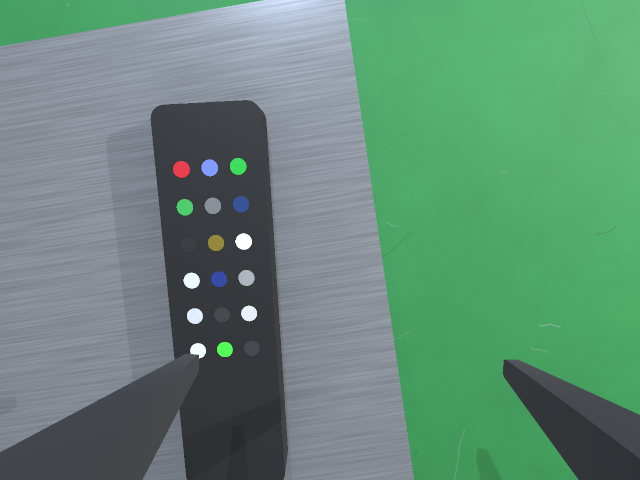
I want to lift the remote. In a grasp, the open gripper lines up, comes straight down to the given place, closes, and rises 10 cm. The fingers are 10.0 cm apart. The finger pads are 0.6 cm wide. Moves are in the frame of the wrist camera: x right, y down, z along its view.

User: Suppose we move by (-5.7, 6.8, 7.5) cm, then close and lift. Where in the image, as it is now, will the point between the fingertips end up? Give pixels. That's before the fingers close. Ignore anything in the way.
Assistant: (224, 460)

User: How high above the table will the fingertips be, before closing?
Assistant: 0.4 cm

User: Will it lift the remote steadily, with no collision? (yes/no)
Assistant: yes
